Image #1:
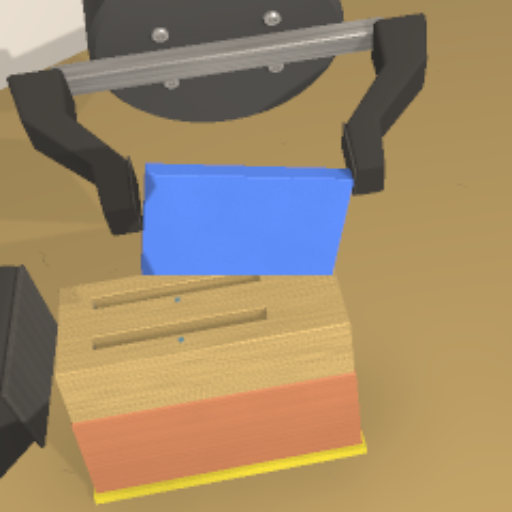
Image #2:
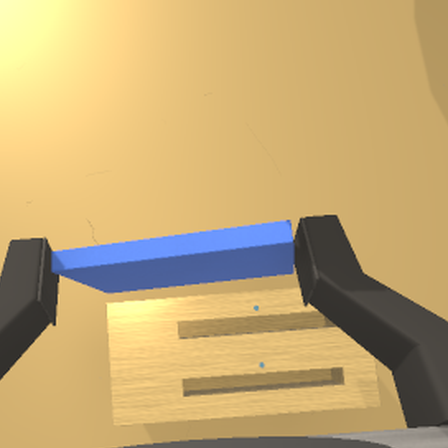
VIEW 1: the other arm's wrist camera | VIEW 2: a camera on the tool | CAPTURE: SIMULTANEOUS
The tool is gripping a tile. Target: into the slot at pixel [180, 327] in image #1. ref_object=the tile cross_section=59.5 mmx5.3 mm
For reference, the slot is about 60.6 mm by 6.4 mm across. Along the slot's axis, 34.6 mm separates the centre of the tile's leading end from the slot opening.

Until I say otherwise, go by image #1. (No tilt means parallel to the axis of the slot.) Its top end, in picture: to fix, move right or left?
left
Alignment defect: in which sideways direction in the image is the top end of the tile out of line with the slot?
Right
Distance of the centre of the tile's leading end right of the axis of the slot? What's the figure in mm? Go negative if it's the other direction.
22.5
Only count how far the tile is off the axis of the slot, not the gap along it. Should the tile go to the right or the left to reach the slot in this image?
The left
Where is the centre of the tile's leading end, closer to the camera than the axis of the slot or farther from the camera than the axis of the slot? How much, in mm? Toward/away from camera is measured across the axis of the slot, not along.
Closer, 18.4 mm
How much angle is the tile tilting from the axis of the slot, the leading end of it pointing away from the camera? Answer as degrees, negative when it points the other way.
7
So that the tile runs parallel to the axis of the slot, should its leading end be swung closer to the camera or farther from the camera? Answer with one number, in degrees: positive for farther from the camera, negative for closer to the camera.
-7
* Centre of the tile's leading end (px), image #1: x=238, y=269
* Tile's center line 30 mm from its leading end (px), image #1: x=248, y=195
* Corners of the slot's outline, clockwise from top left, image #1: x=92, y=337, x=265, y=306, x=267, y=318, x=92, y=349
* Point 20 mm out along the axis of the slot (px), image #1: x=169, y=284
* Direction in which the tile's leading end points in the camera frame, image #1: [-0.17, 0.70, 0.70]
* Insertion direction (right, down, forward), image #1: [0.07, 0.75, 0.66]
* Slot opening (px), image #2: x=257, y=324
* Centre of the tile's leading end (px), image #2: x=196, y=276
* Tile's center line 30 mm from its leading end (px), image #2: x=173, y=255
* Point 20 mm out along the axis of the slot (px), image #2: x=267, y=324
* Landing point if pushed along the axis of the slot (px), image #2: x=192, y=284
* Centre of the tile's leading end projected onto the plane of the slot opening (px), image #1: x=252, y=349
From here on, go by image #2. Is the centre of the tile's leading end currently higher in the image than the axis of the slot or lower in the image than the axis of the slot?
Higher
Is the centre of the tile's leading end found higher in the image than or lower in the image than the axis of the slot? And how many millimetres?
Higher, 15.3 mm
